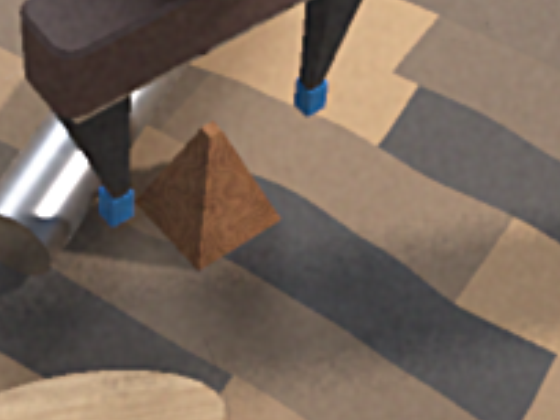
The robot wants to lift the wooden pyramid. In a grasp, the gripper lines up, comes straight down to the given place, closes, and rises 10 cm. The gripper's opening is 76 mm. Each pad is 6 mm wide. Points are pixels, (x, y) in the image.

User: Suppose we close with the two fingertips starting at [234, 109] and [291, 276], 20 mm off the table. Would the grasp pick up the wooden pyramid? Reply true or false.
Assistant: false
